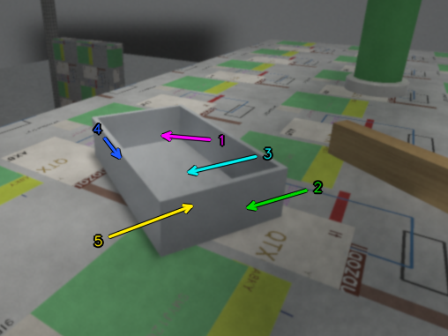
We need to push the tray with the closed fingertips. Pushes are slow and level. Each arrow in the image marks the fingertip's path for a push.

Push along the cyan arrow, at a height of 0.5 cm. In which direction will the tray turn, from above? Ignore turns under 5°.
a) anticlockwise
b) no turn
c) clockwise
b
